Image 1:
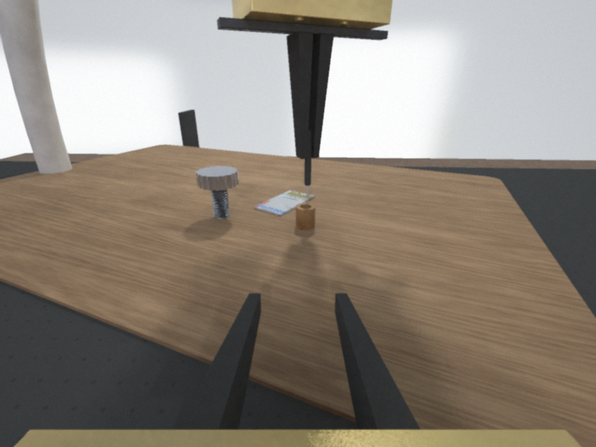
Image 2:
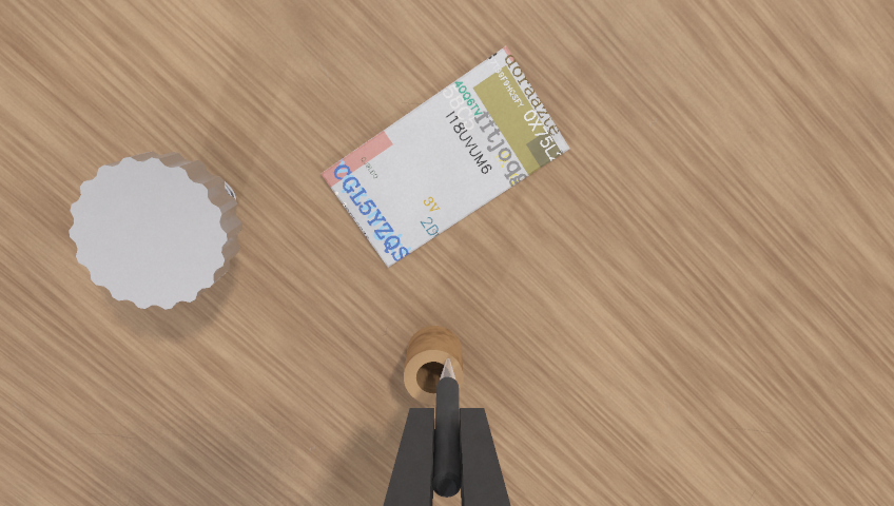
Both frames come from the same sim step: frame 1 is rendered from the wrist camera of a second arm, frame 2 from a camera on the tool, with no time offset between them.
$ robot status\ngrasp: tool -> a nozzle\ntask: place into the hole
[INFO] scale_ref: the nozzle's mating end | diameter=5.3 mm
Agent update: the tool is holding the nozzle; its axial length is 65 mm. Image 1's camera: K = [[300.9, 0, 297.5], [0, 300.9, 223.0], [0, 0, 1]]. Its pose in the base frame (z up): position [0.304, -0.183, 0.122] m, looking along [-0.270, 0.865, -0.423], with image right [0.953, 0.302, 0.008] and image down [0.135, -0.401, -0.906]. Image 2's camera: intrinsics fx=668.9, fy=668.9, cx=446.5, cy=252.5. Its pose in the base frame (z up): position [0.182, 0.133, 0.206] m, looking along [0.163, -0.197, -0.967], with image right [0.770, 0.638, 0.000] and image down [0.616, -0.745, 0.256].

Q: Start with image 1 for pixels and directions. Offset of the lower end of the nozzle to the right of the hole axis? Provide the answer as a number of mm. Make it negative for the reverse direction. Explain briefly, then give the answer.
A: Tip at (307, 203), hole at (305, 206)
Gap along the axis ≈ 0.2 mm
Pushed straight in, it lands at (307, 203)
Its miss has a component of 1.8 px right
Scale that way ≈ 1.09 px/mm
Offset = 1.8 / 1.09 = 1.7 mm
Answer: 1.7
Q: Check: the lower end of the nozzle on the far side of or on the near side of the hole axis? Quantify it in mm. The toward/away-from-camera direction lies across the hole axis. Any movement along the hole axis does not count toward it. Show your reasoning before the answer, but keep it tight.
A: Image 1: tip at (307, 203), hole at (305, 206)
Image 2: tip at (448, 359), hole at (433, 377)
Let g be the gap along the axis, d the offset away from image 1's camera, and s the offset to the right in image 1
s ≈ 1.6 mm
In image 1 it looks 2.8 mm out along the axis: 0.93 g + 0.37 d = 2.8
In image 2 it looks -5.4 mm out along the axis: 0.43 g - 0.84 d + 0.33 s = -5.4
Solving: g = 0.2 mm, d = 7.1 mm
Answer: 7.1 mm to the far side
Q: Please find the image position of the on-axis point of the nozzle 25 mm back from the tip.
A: (307, 177)
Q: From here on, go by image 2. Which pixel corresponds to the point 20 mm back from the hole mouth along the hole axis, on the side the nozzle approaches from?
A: (432, 409)
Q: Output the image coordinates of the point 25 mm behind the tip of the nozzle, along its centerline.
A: (447, 397)
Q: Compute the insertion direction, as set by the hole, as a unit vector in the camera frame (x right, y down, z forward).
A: [0.00, -0.26, 0.97]
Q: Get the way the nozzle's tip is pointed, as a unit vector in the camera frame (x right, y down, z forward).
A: [0.01, -0.24, 0.97]
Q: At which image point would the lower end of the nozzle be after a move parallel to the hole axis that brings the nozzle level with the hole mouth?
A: (448, 359)
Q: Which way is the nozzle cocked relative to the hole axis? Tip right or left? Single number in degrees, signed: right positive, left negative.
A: 0
